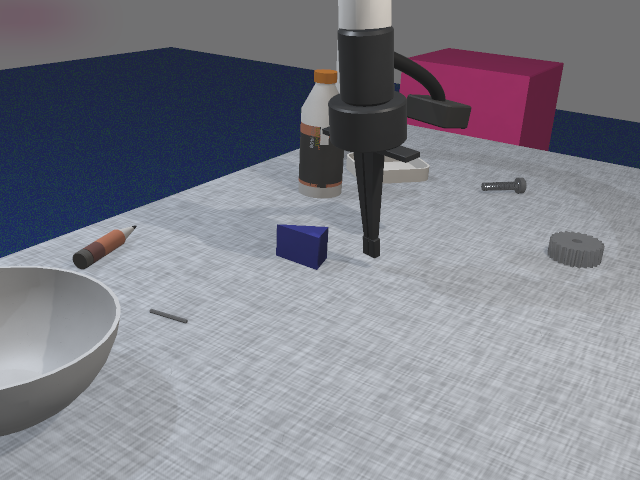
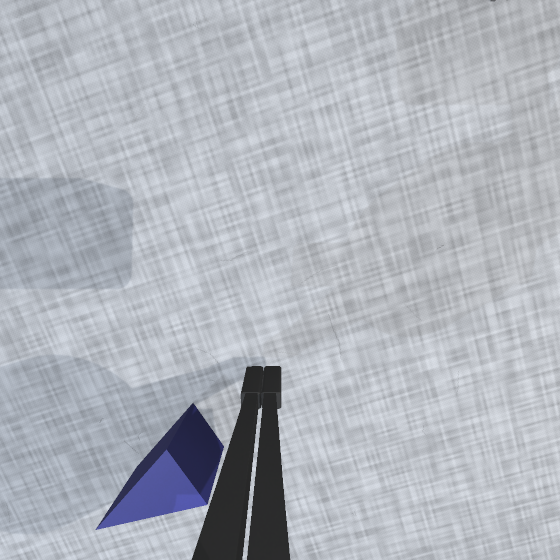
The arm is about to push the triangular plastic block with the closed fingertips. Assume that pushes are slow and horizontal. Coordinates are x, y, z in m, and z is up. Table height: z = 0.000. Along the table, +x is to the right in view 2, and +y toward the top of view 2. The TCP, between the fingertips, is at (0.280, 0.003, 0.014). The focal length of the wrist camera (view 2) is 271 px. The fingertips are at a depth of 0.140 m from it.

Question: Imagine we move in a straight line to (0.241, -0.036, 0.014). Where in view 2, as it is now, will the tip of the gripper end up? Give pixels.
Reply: (190, 442)

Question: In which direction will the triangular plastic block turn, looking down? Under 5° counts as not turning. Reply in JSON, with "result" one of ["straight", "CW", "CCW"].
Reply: {"result": "straight"}

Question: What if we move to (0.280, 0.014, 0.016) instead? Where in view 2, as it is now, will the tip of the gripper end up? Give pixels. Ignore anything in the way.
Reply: (263, 354)

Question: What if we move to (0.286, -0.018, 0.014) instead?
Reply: (274, 411)

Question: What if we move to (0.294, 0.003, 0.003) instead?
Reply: (289, 364)

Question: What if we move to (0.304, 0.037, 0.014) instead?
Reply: (310, 309)
